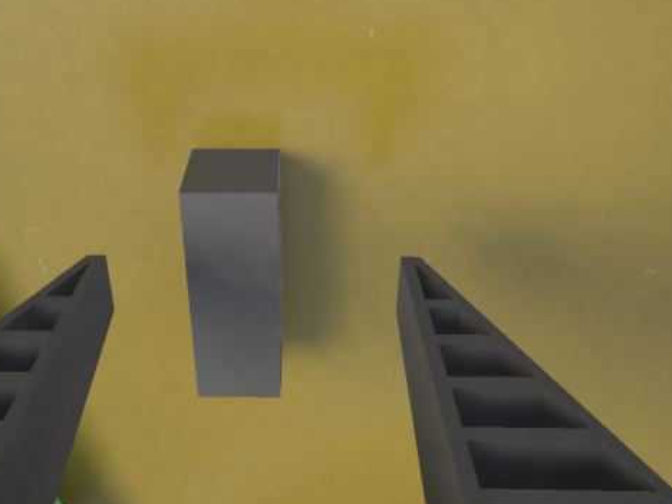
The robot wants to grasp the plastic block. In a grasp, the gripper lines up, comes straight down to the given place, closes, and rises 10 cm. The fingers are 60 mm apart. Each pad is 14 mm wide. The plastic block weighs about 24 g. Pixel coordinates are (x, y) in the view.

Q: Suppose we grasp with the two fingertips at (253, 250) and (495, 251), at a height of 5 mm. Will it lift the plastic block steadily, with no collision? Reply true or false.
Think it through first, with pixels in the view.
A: Way in: a finger hits the plastic block at (249, 313).
Answer: false
